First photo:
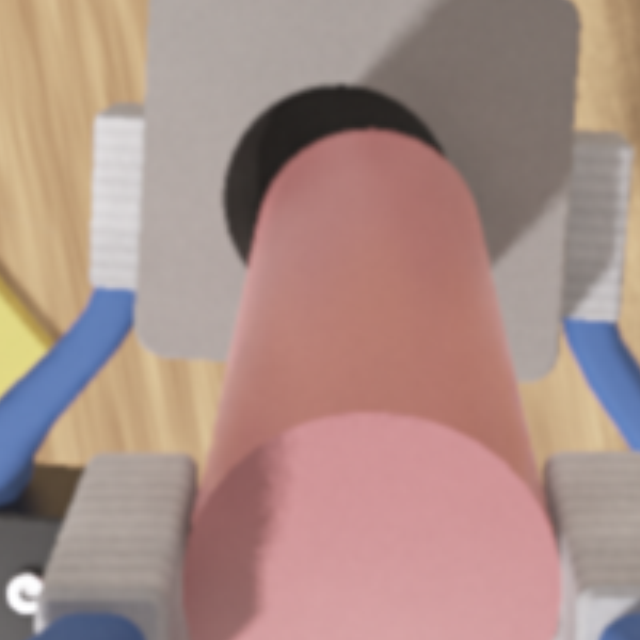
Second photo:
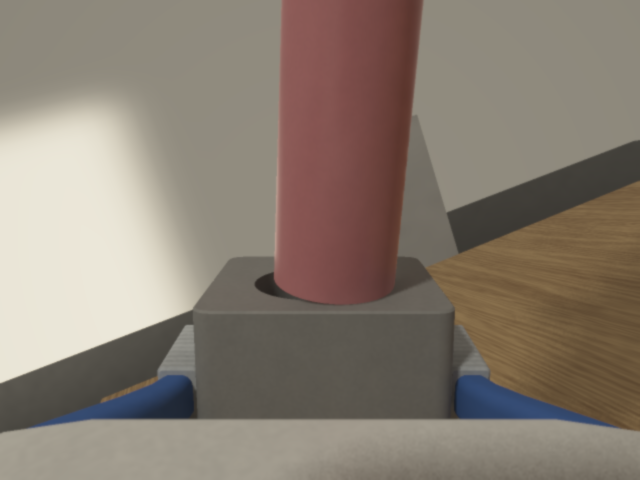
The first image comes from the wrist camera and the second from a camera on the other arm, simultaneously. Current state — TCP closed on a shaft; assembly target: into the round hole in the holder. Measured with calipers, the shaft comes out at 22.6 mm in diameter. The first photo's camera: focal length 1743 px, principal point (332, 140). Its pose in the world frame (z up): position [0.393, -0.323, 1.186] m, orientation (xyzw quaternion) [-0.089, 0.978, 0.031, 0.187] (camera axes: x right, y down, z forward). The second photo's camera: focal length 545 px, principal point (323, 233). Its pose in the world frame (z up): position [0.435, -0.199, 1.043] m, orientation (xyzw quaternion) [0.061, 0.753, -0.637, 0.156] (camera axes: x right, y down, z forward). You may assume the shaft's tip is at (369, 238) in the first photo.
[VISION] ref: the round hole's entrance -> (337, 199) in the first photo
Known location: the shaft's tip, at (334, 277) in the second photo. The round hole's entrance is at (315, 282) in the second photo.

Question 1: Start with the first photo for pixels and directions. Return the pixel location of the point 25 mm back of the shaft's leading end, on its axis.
(369, 317)

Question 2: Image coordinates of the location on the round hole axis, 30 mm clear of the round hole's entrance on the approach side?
(316, 241)

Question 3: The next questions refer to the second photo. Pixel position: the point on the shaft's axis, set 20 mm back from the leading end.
(340, 173)

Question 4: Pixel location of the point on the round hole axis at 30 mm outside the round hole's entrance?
(315, 125)

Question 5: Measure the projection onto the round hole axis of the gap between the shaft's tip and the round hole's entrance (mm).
2 mm

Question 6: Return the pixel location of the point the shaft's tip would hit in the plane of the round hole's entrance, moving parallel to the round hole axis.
(334, 287)

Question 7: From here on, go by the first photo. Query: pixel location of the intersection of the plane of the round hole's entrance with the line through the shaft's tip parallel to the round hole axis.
(369, 236)

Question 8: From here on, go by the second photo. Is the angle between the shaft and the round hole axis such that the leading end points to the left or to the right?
left

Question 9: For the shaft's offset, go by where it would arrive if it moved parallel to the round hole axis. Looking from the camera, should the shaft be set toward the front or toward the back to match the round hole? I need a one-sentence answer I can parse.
It should be set toward the back.

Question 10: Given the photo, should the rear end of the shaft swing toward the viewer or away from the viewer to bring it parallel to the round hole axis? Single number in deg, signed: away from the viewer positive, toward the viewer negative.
8

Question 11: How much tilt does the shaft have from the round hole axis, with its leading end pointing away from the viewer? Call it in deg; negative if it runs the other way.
8

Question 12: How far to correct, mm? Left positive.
4 mm

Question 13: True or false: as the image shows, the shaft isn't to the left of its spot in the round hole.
True
